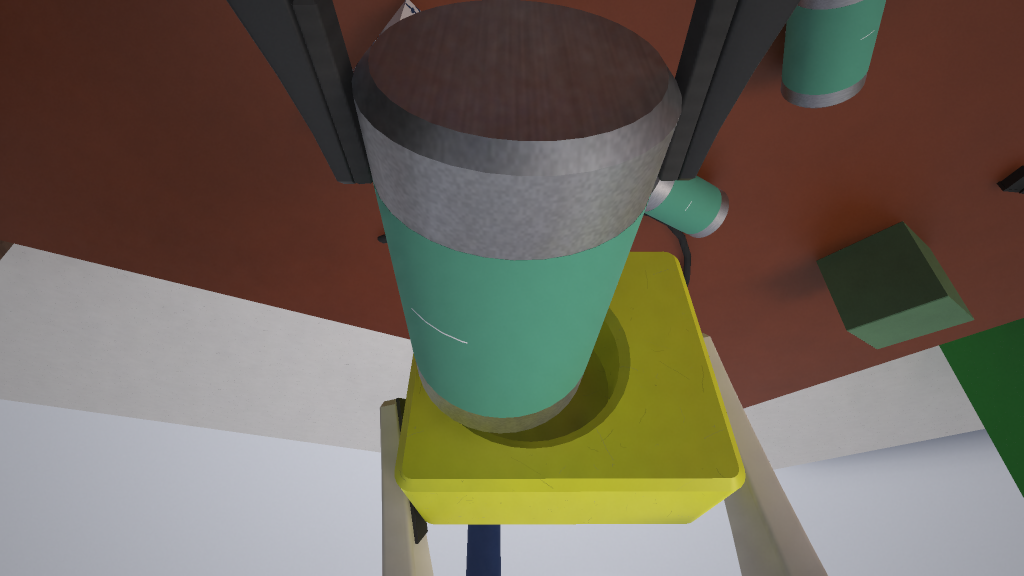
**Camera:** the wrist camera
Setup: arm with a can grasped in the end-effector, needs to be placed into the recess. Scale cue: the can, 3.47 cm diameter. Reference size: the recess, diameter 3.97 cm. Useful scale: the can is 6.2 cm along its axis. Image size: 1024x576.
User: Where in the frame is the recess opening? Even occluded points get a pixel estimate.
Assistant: x=528, y=347
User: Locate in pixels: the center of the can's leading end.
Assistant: x=501, y=356
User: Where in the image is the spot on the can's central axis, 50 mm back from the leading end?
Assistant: x=513, y=155
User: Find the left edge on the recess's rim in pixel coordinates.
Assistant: x=438, y=349
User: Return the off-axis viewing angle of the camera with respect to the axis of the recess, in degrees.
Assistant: 31°
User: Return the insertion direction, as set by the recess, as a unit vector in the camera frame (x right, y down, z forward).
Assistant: [0.01, 0.63, 0.78]
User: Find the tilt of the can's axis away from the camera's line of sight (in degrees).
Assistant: 30°
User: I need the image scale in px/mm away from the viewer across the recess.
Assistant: 4.0
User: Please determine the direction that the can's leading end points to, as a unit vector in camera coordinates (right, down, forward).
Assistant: [-0.05, 0.62, 0.78]
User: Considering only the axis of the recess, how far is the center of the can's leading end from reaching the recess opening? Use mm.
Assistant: 1 mm
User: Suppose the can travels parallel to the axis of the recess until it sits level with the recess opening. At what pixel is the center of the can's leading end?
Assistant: x=501, y=359
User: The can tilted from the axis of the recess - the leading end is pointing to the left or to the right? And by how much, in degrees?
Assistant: Left, 4°
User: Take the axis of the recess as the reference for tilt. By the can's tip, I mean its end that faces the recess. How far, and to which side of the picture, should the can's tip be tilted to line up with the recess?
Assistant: 4° to the right
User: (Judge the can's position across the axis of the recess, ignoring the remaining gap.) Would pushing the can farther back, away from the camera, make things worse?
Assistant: No
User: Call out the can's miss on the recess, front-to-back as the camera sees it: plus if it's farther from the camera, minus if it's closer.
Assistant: -3 mm
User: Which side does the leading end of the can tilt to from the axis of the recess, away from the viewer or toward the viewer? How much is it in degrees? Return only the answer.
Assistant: 0°
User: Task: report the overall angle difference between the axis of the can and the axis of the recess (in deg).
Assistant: 4°
